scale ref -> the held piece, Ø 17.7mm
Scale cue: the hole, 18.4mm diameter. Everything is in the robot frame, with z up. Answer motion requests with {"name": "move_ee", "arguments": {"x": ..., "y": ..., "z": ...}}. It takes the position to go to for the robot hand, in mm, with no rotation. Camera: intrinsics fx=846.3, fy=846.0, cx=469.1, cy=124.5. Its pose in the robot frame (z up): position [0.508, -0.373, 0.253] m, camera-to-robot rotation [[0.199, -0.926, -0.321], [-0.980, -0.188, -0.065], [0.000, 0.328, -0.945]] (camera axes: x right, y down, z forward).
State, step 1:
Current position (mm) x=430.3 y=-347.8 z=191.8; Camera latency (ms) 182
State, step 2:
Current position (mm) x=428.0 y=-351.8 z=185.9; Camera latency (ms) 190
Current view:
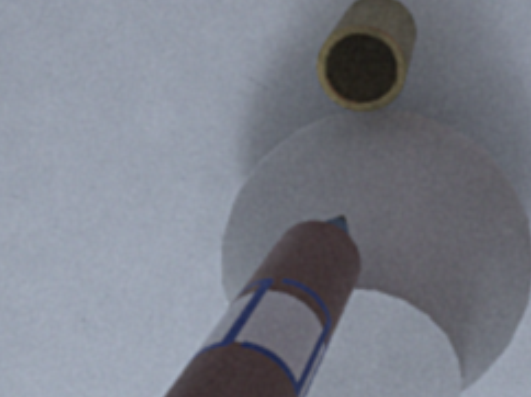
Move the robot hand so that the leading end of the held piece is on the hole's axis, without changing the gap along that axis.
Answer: {"name": "move_ee", "arguments": {"x": 453.2, "y": -347.9, "z": 185.9}}
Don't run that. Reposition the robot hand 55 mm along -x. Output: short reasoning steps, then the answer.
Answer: Now at x=428.0 y=-351.8 z=185.9
Move by x=-55.0 y=0.0 z=0.0
x: 428.0 - 55.0 = 373.0
y: -351.8 + 0.0 = -351.8
z: 185.9 + 0.0 = 185.9
Answer: {"name": "move_ee", "arguments": {"x": 373.0, "y": -351.8, "z": 185.9}}
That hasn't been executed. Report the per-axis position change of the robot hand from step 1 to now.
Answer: x=-2.3 y=-4.0 z=-5.9
